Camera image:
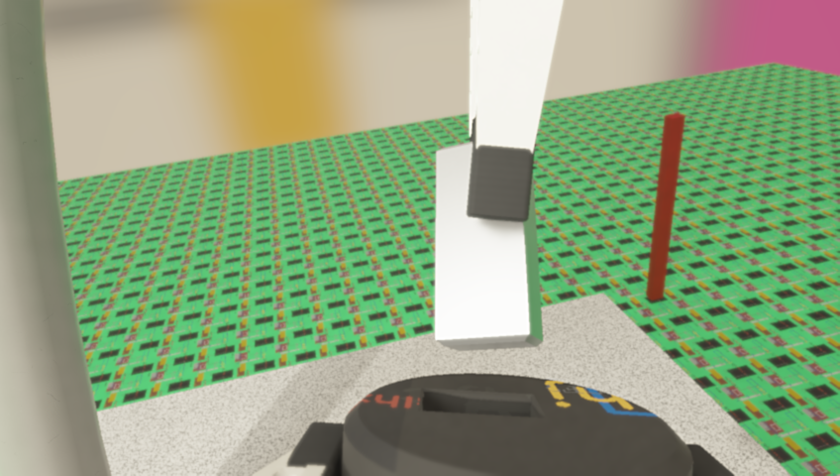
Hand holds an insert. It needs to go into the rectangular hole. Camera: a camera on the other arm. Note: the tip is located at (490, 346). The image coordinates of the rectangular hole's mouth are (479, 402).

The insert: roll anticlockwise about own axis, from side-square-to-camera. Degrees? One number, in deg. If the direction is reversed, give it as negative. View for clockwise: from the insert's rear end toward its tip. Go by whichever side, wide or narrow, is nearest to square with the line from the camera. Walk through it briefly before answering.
Across its tip, its midline runs from (451, 348) to (530, 344)
Square to the camera, that would run from (448, 346) to (532, 346)
So it's rolled about 19° clockwise
Answer: -19
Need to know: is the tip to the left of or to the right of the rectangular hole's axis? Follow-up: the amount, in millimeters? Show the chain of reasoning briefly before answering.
Tip at (490, 346), rectangular hole at (479, 402)
Gap along the axis ≈ 9.3 mm
Pushed straight in, it lands at (487, 392)
Its miss has a component of 8.2 px to the right
Scale that way ≈ 5.21 px/mm
Offset = 8.2 / 5.21 = 1.6 mm
Answer: 1.6 mm right
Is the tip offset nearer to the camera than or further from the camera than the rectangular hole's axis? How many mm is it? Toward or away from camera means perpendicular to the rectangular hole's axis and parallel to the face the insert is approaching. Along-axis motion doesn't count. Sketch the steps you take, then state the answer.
Tip at (490, 346), rectangular hole at (479, 402)
Gap along the axis ≈ 9.3 mm
Pushed straight in, it lands at (487, 392)
Its miss has a component of 9.9 px further from the camera
Scale that way ≈ 1.5 px/mm
Offset = 9.9 / 1.5 = 6.6 mm
Answer: 6.6 mm further
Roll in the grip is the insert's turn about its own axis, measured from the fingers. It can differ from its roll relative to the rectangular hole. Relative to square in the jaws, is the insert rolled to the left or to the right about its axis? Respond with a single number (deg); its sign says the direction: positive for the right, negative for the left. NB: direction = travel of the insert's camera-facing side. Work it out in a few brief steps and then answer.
Across its tip, its midline runs from (451, 348) to (530, 344)
Square in the fingers, that would run from (448, 346) to (531, 346)
So it's rolled about 23° to the left
Answer: -23
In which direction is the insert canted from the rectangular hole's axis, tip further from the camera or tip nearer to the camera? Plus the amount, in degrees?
20 degrees nearer
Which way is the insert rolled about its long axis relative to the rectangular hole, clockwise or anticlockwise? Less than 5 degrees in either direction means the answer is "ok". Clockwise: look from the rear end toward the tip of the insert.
clockwise
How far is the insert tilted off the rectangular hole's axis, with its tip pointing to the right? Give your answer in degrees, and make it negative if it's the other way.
4
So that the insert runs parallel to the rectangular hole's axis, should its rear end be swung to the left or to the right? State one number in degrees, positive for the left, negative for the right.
-4
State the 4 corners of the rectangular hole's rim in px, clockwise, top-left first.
(423, 388), (531, 395), (542, 417), (420, 410)
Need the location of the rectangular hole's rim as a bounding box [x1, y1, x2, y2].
[420, 388, 542, 417]
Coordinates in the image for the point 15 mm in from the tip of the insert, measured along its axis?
(487, 273)
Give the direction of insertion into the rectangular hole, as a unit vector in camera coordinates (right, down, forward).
[-0.04, 1.00, 0.02]
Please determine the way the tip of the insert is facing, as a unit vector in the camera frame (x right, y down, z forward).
[-0.01, 0.95, -0.33]
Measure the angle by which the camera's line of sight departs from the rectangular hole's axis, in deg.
73
